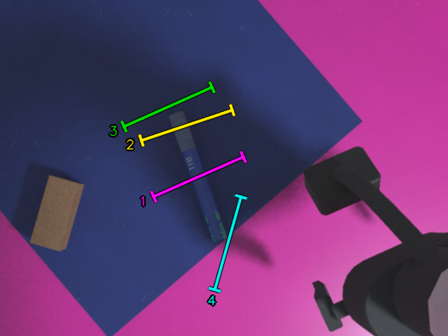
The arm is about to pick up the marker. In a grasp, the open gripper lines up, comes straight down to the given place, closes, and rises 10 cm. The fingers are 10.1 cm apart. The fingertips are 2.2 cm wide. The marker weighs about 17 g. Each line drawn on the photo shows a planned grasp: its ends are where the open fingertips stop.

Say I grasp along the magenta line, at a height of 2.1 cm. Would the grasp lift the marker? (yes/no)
no
